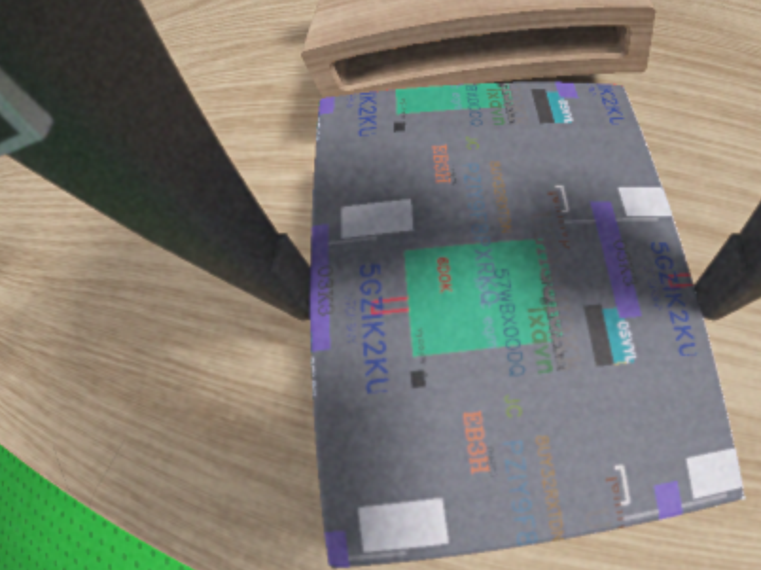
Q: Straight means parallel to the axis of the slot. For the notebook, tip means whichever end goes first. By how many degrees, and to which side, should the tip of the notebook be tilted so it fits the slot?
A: 5° to the right

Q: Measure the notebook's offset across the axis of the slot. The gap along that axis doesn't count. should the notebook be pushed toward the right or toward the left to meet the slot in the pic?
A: toward the right

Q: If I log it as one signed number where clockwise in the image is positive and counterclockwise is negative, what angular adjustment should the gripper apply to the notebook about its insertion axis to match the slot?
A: -11°

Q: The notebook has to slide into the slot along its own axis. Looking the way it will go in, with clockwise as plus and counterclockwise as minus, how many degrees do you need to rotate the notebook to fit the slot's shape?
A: -11°

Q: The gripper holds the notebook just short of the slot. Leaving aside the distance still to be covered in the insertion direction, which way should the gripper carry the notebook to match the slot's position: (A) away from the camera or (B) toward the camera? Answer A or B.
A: B

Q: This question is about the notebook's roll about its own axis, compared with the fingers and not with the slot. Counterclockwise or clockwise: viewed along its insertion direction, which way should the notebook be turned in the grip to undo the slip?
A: It should be turned counterclockwise in the grip.

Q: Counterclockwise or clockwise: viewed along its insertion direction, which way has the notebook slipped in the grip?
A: It has slipped clockwise in the grip.

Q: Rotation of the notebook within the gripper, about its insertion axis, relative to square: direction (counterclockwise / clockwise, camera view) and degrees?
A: clockwise, 6°
